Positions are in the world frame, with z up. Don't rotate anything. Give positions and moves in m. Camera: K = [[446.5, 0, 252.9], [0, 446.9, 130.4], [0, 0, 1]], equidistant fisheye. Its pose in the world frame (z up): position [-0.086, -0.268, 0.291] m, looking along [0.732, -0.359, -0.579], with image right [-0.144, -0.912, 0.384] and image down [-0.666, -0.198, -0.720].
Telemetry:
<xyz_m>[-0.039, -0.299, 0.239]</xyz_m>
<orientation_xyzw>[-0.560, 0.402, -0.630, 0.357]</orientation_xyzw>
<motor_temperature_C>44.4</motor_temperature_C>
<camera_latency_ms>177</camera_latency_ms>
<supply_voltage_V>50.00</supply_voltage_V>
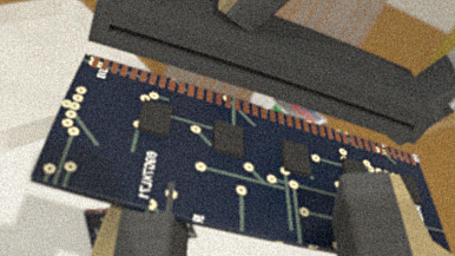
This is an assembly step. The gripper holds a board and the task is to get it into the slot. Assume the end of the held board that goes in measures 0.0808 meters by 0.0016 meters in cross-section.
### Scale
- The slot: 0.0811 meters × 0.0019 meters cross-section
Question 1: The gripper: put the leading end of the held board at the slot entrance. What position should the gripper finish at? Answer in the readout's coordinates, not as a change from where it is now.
[-0.029, -0.303, 0.241]

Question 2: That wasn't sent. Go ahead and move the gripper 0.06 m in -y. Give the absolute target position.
[-0.039, -0.359, 0.239]
